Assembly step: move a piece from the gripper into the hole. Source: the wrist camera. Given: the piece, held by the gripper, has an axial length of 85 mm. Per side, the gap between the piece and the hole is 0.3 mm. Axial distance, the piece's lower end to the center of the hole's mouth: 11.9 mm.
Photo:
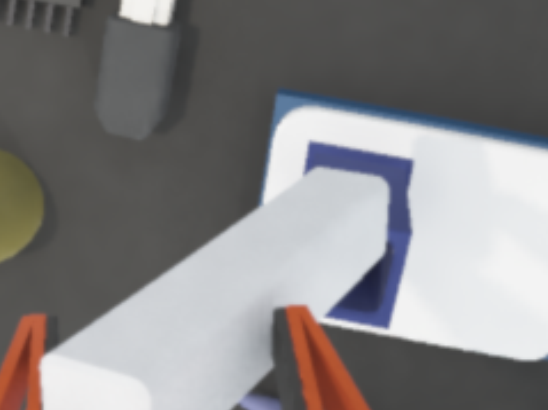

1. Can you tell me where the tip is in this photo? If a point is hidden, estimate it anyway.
[348, 211]
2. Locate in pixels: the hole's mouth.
[348, 273]
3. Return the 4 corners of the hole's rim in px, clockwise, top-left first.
[316, 228], [396, 243], [379, 317], [301, 302]
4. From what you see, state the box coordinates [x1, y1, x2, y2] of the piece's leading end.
[312, 169, 386, 253]
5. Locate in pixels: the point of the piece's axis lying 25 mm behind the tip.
[295, 257]
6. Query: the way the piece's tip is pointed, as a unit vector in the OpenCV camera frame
[0.60, -0.30, 0.74]
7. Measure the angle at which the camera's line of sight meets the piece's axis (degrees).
28.3
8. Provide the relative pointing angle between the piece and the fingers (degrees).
37.1
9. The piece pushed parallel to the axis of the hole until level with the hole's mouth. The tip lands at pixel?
[349, 190]
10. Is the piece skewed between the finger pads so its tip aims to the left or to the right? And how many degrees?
34.2° right
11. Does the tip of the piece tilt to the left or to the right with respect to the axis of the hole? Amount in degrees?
20.2° right
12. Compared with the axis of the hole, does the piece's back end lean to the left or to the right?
left
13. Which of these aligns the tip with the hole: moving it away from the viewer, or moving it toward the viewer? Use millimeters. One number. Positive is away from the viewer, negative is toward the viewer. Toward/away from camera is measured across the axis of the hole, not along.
+17.8
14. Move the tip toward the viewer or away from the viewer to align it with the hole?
away
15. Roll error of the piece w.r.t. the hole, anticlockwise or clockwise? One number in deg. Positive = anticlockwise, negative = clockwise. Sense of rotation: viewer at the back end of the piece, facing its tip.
+8.4
